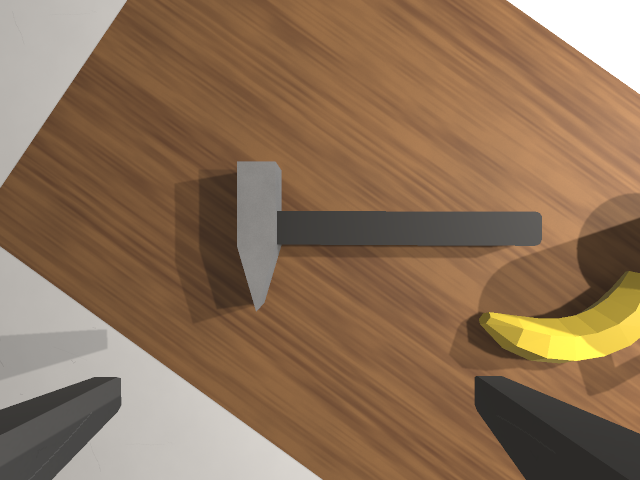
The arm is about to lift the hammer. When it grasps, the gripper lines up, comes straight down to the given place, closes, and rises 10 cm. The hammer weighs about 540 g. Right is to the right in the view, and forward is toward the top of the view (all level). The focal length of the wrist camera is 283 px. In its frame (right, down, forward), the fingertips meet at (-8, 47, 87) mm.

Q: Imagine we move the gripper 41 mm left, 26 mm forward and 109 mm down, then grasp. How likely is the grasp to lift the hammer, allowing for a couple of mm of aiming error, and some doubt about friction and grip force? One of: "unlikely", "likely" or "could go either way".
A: unlikely

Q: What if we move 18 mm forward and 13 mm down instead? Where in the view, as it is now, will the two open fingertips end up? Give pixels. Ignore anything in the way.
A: (147, 321) and (455, 318)

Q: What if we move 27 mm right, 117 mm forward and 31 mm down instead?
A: (236, 71) and (503, 64)

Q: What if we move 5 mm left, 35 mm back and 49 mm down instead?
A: (184, 407) and (408, 407)

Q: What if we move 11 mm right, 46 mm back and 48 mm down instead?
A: (216, 431) and (443, 431)

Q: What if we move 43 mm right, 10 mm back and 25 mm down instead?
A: (274, 382) and (553, 382)
